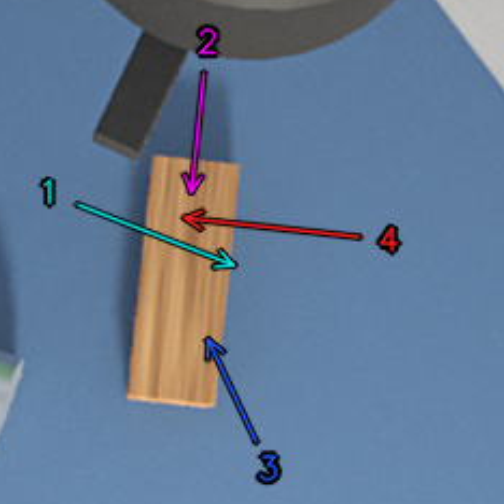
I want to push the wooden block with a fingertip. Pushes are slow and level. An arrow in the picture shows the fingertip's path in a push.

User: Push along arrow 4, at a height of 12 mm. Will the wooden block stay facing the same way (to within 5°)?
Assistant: No.
